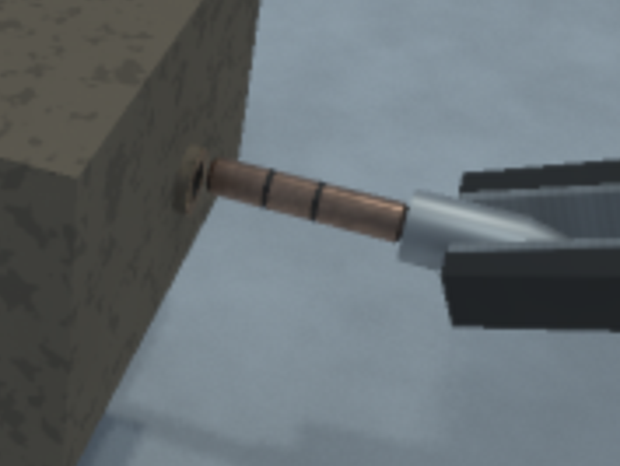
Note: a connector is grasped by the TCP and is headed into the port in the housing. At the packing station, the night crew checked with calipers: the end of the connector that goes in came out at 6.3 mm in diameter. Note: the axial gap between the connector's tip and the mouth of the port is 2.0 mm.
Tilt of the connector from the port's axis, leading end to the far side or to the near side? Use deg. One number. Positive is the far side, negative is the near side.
+1
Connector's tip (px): (210, 174)
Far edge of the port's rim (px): (200, 182)
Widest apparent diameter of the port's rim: 42 px
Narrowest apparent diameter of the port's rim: 8 px
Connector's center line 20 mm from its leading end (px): (338, 206)
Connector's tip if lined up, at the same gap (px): (208, 184)
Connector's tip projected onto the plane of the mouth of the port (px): (198, 171)
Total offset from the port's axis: 2.1 mm
